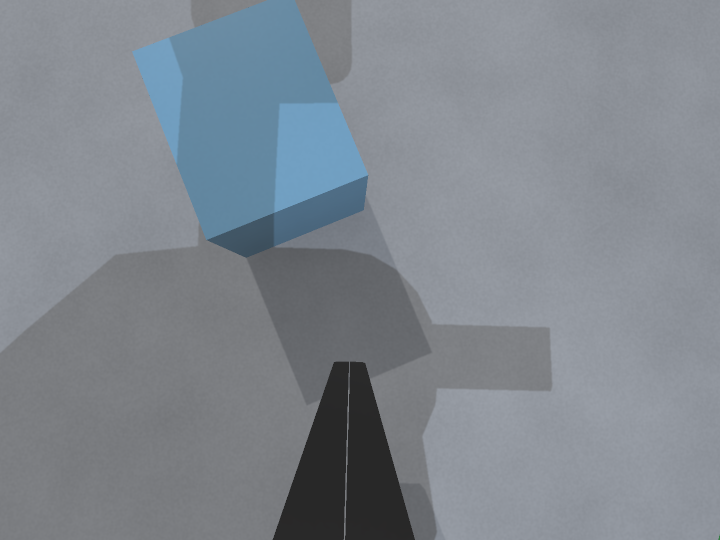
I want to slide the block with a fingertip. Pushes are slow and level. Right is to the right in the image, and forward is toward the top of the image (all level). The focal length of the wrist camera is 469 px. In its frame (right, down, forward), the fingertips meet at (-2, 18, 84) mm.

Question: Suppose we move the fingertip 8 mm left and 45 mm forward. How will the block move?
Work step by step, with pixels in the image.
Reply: The push goes from (349, 370) to (304, 124).
In the image, it goes mostly up.
The center of mass is at (265, 143). Projected to the push's height, it's at (255, 124).
The push's line passes right of the center of mass.
Pushing up, right of the center of mass, turns it counterclockwise.
Answer: It slides, and turns counterclockwise by about 20° (seen from above).
